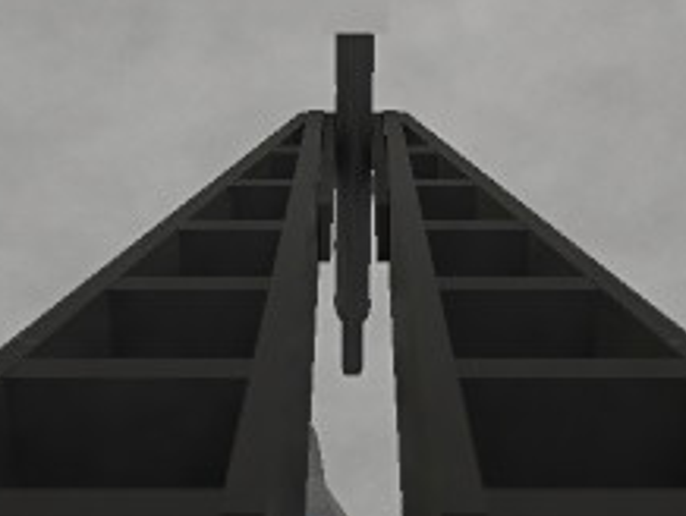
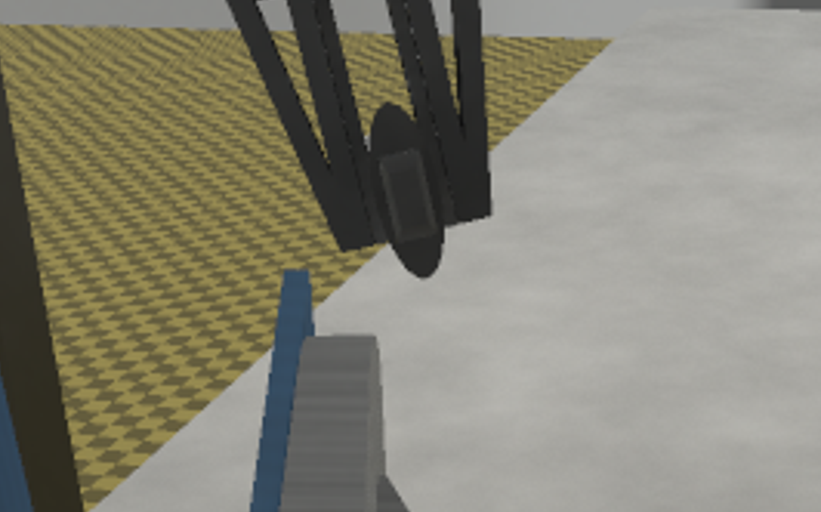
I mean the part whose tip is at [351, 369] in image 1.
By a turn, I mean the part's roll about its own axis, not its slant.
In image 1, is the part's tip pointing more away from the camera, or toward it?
away
